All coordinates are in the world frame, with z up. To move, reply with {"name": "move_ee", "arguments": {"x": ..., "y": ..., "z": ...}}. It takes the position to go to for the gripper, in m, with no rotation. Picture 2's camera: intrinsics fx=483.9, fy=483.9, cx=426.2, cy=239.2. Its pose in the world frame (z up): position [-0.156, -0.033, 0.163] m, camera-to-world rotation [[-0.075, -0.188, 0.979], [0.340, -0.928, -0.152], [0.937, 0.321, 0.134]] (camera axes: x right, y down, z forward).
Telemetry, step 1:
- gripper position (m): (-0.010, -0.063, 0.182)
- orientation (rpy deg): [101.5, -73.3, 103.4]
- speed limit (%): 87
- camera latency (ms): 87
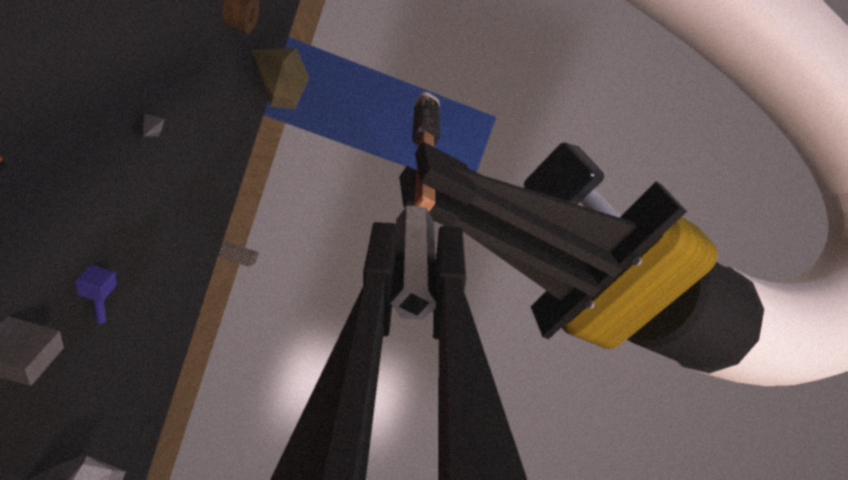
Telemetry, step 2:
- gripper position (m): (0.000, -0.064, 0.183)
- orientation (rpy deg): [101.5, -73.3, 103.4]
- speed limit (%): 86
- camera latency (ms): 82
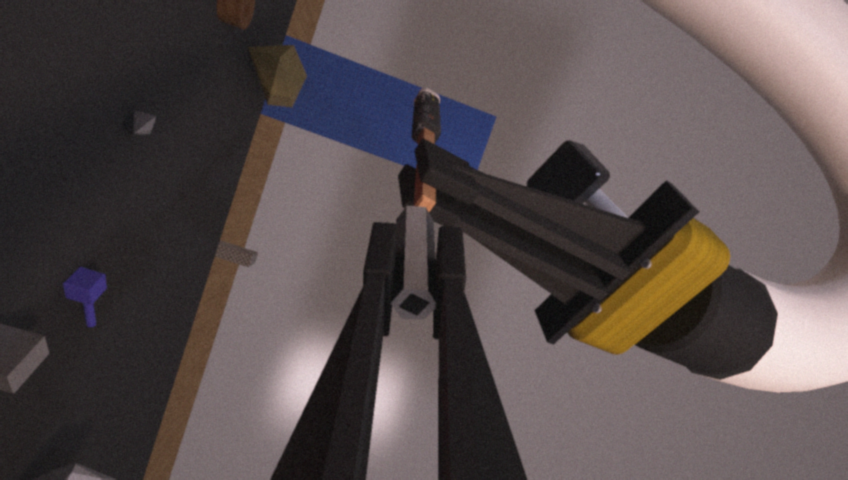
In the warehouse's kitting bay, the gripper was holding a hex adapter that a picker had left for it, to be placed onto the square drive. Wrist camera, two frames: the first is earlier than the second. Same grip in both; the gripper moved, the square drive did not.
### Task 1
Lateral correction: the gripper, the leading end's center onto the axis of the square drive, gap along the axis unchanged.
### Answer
{"name": "move_ee", "arguments": {"x": 0.000, "y": -0.063, "z": 0.186}}
